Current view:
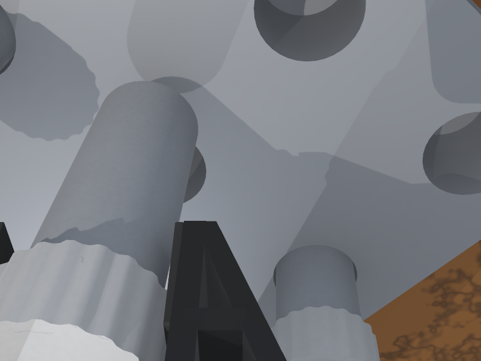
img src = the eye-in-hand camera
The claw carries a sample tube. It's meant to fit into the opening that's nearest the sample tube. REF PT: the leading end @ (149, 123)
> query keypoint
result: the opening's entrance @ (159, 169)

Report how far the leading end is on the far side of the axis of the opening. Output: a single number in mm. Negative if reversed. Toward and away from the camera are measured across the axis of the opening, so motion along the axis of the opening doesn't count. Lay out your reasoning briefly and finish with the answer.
Leading end at (149, 123), opening at (159, 169)
Gap along the axis ≈ 7.9 mm
Pushed straight in, it lands at (156, 104)
Its miss has a component of 60.9 px toward the camera
Scale that way ≈ 4.13 px/mm
Offset = 60.9 / 4.13 = 14.7 mm
Answer: -14.7
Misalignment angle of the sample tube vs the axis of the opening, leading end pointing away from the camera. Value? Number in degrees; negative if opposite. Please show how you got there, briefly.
If it were straight, the sample tube would be seen about 31° from end-on
It's seen about 32° from end-on
Its rear end leans 32 - 31 = 1° away from the camera, so its leading end points toward the camera
Answer: -1
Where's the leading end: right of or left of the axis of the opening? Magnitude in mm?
4.7 mm left
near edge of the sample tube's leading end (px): (161, 85)
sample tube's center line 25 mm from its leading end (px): (120, 205)
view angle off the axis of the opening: 35 deg
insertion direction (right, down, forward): [0.05, -0.56, 0.83]
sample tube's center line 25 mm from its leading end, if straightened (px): (121, 202)
